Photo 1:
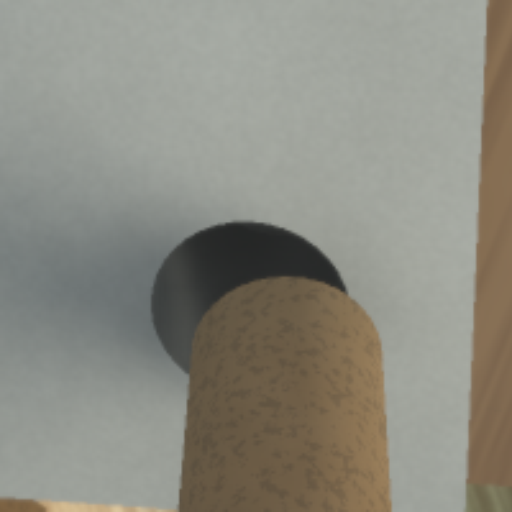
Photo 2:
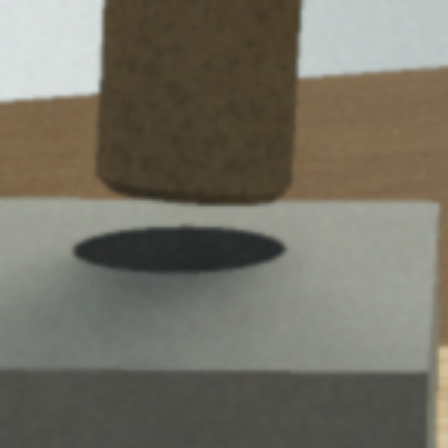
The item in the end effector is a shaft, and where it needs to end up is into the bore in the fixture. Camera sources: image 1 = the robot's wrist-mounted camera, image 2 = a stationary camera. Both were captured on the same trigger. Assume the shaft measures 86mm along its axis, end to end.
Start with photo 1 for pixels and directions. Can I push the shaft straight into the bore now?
No. Tilt the shaft's tail end 5° left and 3° toward the camera, pivoting on its tip. Move the shaft 3.5 mm left. Then guide it straight in.
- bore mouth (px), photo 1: (250, 310)
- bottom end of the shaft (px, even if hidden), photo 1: (286, 348)
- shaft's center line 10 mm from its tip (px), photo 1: (285, 433)
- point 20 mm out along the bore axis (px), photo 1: (221, 465)
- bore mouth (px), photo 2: (179, 249)
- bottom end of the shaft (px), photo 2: (193, 193)
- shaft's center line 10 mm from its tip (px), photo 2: (199, 64)
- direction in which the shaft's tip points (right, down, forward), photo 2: [-0.08, 0.94, 0.32]
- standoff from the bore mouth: 3.6 mm
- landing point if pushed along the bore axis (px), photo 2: (194, 239)
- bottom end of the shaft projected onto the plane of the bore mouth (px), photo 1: (290, 322)
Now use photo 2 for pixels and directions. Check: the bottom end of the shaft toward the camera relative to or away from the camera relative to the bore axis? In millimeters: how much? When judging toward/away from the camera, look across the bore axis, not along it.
3.3 mm away
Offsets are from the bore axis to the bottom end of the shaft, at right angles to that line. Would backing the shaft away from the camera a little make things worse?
Yes
